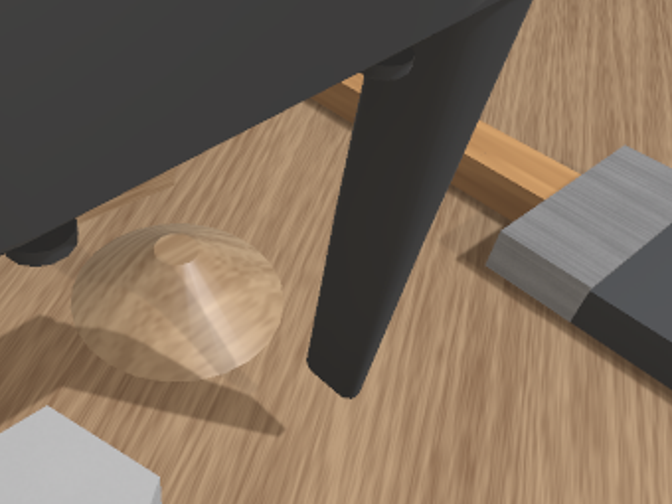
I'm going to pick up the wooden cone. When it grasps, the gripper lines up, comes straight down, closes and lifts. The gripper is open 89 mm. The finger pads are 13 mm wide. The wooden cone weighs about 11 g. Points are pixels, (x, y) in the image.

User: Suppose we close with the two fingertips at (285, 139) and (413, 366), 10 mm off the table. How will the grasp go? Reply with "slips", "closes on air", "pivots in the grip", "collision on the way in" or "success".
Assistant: closes on air
